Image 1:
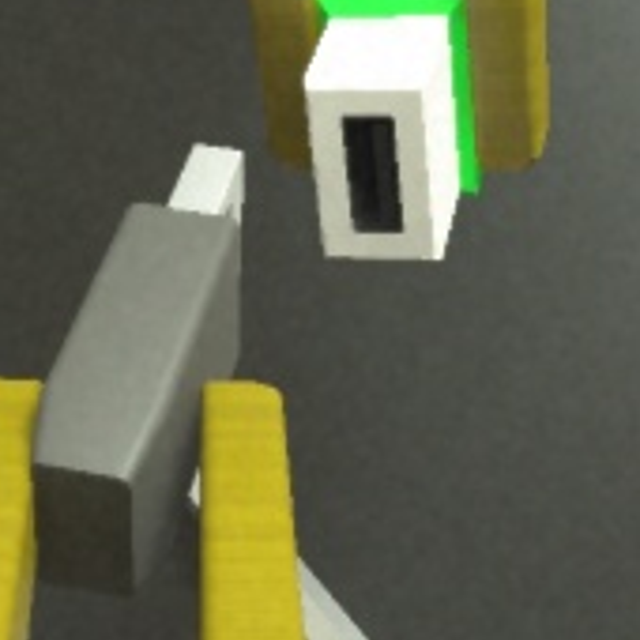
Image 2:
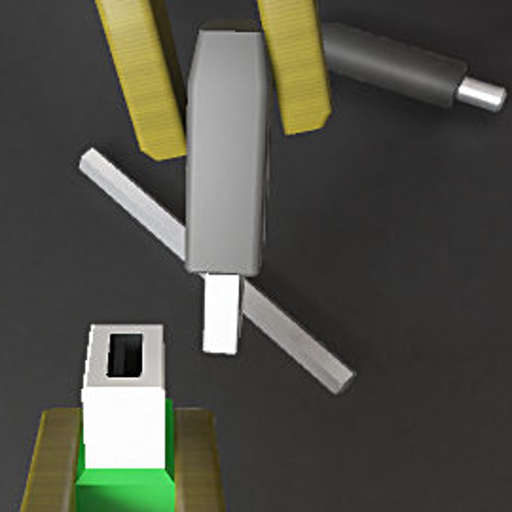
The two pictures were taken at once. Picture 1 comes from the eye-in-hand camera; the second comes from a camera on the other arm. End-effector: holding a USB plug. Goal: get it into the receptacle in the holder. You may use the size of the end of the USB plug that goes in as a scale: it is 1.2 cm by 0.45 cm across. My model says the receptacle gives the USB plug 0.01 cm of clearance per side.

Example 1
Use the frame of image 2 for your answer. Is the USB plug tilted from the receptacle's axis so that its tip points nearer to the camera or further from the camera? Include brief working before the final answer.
If it were straight, the USB plug would be seen about 61° from end-on
It's seen about 65° from end-on
Its back end leans 65 - 61 = 4° further from the camera, so its tip points nearer to the camera
Answer: Nearer

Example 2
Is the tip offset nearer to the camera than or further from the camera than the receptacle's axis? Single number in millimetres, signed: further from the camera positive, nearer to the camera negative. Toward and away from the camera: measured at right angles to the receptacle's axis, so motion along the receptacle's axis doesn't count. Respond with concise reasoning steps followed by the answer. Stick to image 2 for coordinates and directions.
Image 2: tip at (223, 334), receptacle at (125, 354)
Image 1: tip at (218, 200), receptacle at (372, 175)
Let g be the gap along the axis, d the offset away from image 2's camera, and s the offset to the right in image 2
s ≈ 13.9 mm
In image 2 it looks 2.5 mm out along the axis: 0.87 g + 0.5 d - 0.03 s = 2.5
In image 1 it looks 6.6 mm out along the axis: 0.54 g + 0.79 d + 0.28 s = 6.6
Solving: g = 2.3 mm, d = 1.9 mm
Answer: 1.9

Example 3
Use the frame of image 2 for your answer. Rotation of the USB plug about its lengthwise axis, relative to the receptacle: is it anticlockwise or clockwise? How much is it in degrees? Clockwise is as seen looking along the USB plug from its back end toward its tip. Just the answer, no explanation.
Clockwise, 9°

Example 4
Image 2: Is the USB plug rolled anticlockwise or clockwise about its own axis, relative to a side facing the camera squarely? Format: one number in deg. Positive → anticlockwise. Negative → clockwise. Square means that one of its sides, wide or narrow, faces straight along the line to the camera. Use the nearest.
-4
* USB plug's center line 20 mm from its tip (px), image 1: (160, 340)
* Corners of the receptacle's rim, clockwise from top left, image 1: (340, 114), (393, 114), (404, 234), (352, 232)
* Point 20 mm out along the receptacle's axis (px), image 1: (330, 302)
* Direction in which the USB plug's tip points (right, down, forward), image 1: [0.24, -0.57, 0.79]
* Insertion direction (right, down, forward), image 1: [0.25, -0.52, 0.82]
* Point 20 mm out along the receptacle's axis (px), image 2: (122, 221)
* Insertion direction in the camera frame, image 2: [0.00, 0.88, 0.47]
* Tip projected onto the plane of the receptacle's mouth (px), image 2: (223, 348)
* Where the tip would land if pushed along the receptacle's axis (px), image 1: (224, 188)
